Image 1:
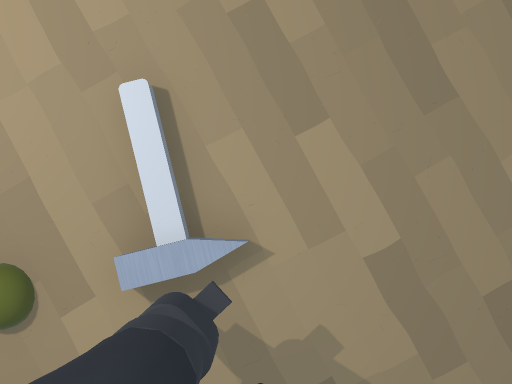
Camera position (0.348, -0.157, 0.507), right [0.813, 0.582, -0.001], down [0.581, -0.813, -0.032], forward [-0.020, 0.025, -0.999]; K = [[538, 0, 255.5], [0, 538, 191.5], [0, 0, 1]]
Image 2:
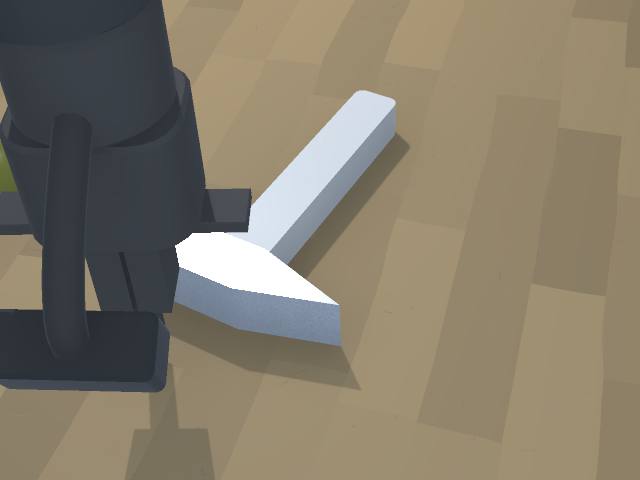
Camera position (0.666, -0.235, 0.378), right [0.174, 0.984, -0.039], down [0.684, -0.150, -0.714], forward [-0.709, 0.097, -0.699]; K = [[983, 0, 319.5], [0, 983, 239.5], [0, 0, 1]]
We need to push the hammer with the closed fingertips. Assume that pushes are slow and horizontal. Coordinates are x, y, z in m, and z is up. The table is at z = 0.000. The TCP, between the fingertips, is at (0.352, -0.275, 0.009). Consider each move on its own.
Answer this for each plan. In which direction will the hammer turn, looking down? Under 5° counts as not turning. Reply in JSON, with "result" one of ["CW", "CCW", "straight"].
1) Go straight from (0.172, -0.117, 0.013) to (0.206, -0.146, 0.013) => {"result": "straight"}
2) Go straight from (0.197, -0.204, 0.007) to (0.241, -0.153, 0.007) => {"result": "CW"}
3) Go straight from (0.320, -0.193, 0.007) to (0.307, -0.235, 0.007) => {"result": "straight"}
